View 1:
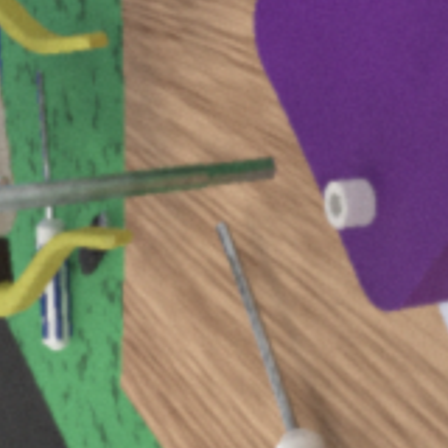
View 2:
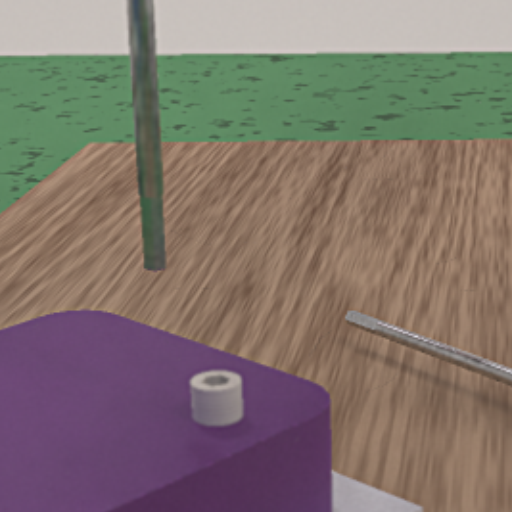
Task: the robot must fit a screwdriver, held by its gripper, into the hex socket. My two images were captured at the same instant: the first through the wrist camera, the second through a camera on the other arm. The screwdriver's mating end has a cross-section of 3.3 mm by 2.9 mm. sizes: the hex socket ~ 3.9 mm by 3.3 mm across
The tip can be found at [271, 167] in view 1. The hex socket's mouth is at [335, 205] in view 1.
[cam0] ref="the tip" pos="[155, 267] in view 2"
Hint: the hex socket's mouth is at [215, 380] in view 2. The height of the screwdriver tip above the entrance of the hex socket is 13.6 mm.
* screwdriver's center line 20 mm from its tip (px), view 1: [130, 183]
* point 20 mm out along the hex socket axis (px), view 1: [211, 219]
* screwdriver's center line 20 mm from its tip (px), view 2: [146, 116]
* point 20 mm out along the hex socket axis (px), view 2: [207, 231]
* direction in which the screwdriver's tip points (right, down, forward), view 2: [0.04, 0.90, 0.43]
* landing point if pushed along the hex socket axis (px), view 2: [162, 363]
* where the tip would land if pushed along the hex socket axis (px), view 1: [357, 158]
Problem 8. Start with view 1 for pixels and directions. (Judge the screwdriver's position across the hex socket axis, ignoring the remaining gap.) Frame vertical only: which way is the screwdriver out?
Toward the top
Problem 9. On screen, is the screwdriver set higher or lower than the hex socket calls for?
higher
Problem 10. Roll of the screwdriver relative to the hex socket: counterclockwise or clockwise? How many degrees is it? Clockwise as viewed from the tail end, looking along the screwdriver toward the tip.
Unclear from this view: somewhere between 1 degree counterclockwise and 45 degrees counterclockwise. A closer look or another angle would help.
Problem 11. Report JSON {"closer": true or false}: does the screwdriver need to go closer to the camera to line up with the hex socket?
{"closer": false}
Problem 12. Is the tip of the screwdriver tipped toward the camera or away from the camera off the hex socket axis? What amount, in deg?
3 degrees toward
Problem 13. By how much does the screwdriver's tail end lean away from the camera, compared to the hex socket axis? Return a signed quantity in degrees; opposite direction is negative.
+3
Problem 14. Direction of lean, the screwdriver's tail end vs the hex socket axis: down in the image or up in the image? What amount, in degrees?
1 degree down
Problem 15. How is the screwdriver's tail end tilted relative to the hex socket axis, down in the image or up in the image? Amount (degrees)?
1 degree down
